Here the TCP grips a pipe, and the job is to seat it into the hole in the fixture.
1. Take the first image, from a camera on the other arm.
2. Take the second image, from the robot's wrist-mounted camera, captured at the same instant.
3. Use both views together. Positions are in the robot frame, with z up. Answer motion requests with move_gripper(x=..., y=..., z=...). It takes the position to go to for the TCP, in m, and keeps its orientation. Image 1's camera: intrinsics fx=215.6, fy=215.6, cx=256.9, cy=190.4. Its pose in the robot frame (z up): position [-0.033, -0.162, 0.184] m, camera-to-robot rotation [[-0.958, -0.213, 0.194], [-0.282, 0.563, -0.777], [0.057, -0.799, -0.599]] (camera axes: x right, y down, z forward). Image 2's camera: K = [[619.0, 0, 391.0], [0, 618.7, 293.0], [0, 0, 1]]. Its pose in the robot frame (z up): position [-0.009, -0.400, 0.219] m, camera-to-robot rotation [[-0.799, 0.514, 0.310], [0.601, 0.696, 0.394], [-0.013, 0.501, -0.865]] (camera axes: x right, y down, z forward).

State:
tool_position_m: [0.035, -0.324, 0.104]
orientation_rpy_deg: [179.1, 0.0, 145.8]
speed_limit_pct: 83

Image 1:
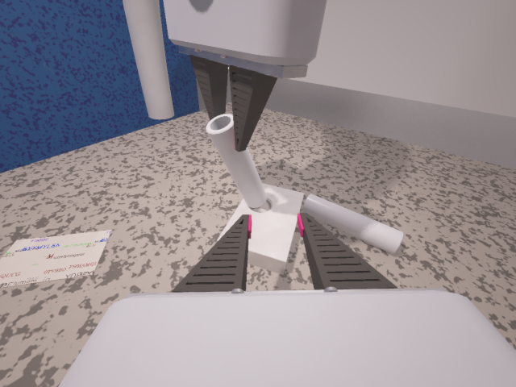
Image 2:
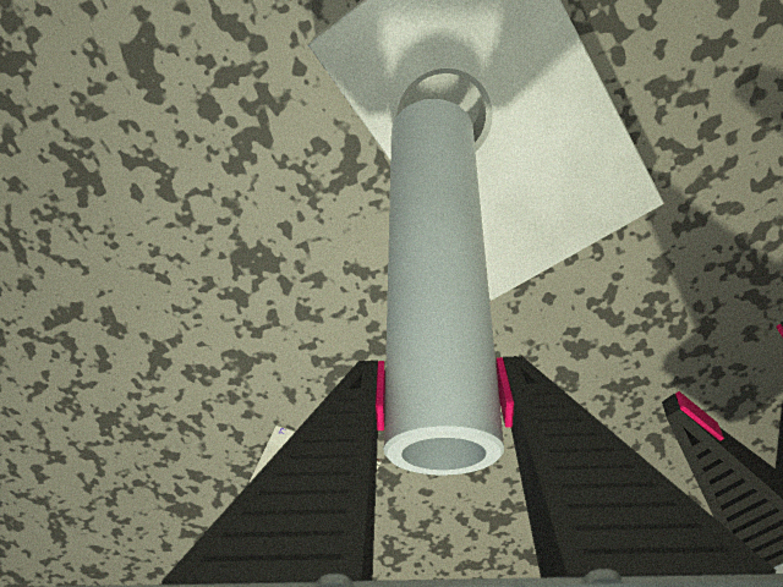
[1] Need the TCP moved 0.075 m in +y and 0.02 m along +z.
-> move_gripper(x=0.035, y=-0.249, z=0.124)
